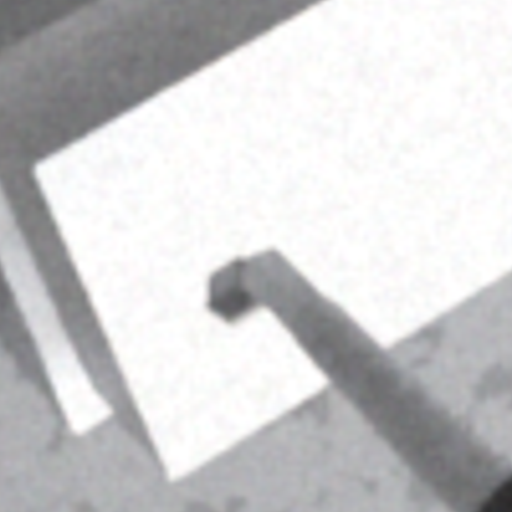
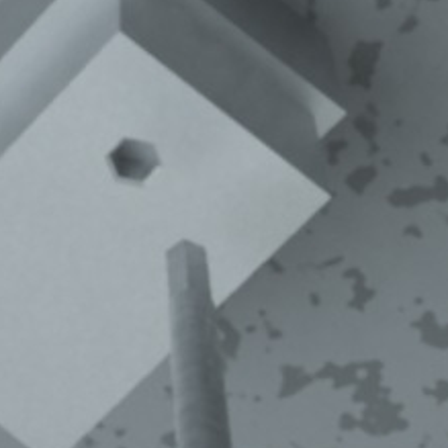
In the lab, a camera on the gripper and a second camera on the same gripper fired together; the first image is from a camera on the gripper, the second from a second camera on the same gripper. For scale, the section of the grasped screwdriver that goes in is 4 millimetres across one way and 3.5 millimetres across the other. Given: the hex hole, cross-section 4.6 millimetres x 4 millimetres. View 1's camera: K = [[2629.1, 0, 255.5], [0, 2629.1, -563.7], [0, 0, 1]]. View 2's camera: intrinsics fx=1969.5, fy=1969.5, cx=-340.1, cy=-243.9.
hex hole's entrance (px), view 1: (236, 291)
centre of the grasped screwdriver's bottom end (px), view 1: (264, 271)
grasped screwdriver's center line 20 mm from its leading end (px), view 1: (380, 387)
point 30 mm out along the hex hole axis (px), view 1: (419, 440)
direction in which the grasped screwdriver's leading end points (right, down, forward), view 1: [-0.34, -0.05, 0.94]
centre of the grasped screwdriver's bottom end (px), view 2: (187, 258)
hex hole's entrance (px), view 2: (134, 162)
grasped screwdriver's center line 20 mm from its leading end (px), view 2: (197, 368)
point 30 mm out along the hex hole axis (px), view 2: (135, 329)
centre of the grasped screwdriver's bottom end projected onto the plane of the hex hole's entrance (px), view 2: (183, 197)
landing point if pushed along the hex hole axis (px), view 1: (202, 223)

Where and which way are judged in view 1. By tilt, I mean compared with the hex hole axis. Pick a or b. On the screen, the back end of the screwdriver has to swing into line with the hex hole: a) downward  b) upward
b

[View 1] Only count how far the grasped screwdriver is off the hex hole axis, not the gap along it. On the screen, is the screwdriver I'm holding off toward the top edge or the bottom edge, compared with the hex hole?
top

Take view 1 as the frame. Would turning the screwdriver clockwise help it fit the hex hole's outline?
No.

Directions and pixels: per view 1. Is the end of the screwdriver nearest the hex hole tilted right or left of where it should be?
right

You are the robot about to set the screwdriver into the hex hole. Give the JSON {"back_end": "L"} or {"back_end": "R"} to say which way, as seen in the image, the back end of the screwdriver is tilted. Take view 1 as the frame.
{"back_end": "L"}

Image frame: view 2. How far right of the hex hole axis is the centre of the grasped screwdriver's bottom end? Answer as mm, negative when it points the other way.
4.5

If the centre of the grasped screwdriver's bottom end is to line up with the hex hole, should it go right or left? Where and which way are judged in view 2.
left

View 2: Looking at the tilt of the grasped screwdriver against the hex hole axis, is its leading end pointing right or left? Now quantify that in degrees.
1° left
